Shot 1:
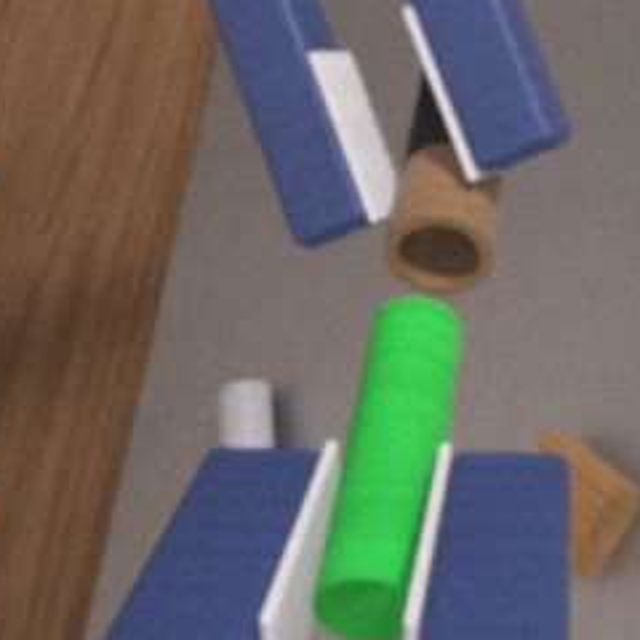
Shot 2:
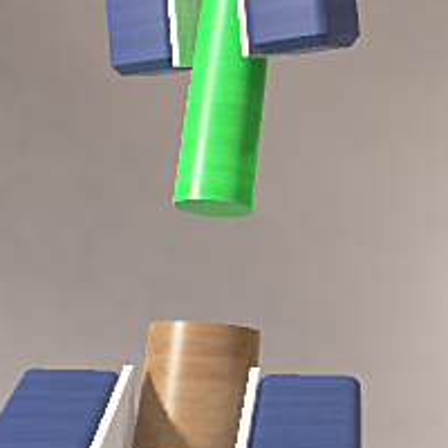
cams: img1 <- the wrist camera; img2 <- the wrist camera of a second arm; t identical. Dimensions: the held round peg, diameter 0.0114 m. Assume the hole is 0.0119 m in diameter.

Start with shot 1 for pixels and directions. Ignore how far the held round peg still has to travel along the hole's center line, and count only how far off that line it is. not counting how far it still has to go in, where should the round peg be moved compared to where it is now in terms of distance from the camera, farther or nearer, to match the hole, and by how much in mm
farther, 2.6 mm
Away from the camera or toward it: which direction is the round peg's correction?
Away from the camera.
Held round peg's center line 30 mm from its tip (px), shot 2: [236, 17]
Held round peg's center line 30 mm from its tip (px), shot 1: [379, 550]
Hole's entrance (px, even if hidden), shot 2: [206, 328]
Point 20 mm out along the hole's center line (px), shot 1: [421, 370]
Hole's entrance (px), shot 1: [438, 256]
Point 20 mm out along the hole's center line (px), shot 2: [222, 185]
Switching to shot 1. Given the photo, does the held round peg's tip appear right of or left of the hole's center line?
Left
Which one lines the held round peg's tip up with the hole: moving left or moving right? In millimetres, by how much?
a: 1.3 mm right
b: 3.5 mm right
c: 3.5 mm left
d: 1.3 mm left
a
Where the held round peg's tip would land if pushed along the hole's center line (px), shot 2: [199, 325]
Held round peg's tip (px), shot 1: [417, 329]
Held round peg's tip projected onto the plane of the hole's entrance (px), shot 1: [432, 242]
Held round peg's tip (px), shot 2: [212, 208]
